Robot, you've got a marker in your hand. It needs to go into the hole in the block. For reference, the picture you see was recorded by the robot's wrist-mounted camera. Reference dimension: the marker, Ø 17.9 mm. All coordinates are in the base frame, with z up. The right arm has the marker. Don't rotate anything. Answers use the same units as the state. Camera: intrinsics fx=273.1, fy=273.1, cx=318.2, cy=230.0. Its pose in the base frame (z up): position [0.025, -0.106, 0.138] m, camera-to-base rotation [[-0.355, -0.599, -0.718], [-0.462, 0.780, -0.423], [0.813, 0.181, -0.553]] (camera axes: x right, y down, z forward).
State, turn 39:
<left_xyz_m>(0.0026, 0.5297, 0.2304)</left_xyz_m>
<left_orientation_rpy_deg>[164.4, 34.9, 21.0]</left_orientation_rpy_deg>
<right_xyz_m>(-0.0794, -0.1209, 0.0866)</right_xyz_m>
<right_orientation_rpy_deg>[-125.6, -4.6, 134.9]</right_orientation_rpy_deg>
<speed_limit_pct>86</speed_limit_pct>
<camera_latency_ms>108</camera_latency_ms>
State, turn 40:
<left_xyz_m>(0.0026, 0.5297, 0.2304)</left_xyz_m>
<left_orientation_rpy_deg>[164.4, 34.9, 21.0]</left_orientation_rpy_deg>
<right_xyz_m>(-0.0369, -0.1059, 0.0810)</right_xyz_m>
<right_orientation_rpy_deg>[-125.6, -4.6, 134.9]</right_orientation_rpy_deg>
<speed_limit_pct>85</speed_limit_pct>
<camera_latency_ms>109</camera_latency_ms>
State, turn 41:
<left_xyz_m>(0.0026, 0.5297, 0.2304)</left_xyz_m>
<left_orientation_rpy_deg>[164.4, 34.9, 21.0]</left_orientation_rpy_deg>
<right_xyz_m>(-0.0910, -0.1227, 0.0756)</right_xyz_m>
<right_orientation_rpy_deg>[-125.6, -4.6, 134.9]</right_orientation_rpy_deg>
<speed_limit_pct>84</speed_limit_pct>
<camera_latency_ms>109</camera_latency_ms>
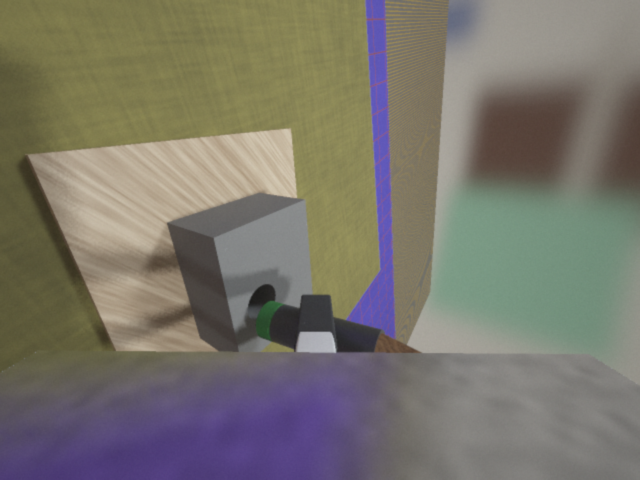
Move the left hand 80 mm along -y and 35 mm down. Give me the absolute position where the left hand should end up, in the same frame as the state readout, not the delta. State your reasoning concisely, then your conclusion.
Now at (0.0026, 0.5297, 0.2304)
Move by (0.0000, -0.0800, -0.0350)
x: 0.0026 + 0.0000 = 0.0026
y: 0.5297 - 0.0800 = 0.4497
z: 0.2304 - 0.0350 = 0.1954
So: (0.0026, 0.4497, 0.1954)

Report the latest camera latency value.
109 ms
